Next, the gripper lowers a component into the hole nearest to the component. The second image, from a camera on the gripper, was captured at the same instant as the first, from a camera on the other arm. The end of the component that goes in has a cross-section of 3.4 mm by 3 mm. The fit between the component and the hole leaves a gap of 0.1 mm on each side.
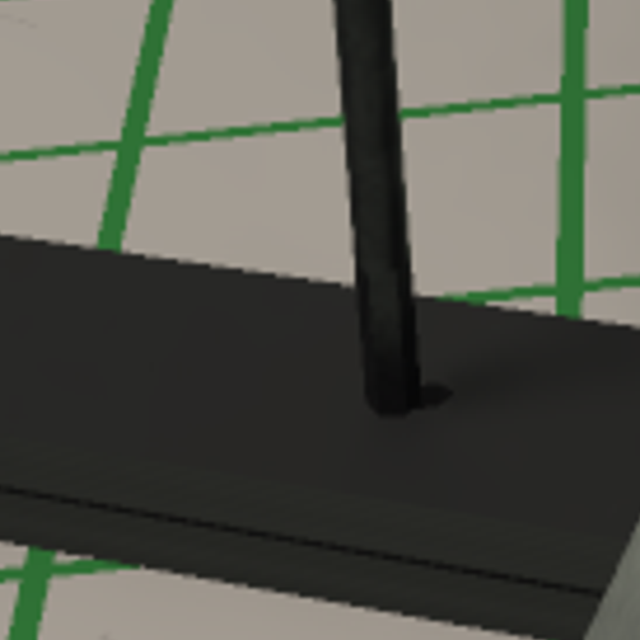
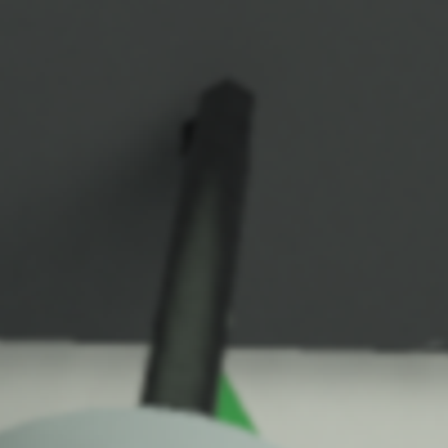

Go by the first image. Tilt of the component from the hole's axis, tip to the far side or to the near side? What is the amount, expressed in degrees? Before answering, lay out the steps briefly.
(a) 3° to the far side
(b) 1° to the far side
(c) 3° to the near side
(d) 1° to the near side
If it were straight, the component would be seen about 64° from end-on
It's seen about 61° from end-on
Its tail end leans 64 - 61 = 3° to the near side, so its tip points to the far side
So: a
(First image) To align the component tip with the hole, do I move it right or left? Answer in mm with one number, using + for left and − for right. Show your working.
Tip at [394, 405], hole at [424, 396]
Gap along the axis ≈ 0.3 mm
Pushed straight in, it lands at [394, 409]
Its miss has a component of 30.9 px left
Scale that way ≈ 16.39 px/mm
Offset = 30.9 / 16.39 = 1.9 mm
So: -1.9
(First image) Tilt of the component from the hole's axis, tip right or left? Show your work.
Tip at [394, 405]
20 mm back along its center line: [370, 107]
If it were straight, that would be at [347, 102]
The difference has a component of 22.3 px right
At about 16.98 px/mm, that's 22.3 / 16.98 = 1.3 mm
Its tail end leans asin(1.3 / 20) = 4° that way, so its tip points left
So: left
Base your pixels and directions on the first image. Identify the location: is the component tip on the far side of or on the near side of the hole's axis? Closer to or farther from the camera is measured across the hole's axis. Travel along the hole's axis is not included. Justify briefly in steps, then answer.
The first image: tip at [394, 405], hole at [424, 396]
The second image: tip at [227, 106], hole at [210, 140]
Let g be the gap along the axis, d the offset away from the first image's camera, and s the offset to the right in the first image
s ≈ -1.9 mm
In the first image it looks -0.3 mm out along the axis: 0.9 g + 0.44 d = -0.3
In the second image it looks -1.7 mm out along the axis: 0.31 g + 0.84 d + 0.44 s = -1.7
Solving: g = 0.2 mm, d = -1.1 mm
So: near side
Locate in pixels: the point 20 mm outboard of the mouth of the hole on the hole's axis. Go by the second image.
[223, 264]
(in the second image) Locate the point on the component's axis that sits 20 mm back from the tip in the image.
[208, 224]
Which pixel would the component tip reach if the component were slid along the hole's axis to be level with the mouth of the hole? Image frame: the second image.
[227, 104]
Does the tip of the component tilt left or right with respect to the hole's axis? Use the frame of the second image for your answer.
right
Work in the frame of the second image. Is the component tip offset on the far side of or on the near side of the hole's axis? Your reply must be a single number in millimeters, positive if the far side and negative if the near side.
-1.9
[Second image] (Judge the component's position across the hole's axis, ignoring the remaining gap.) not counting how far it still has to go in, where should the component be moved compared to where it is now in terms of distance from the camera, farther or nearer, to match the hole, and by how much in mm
farther, 1.9 mm
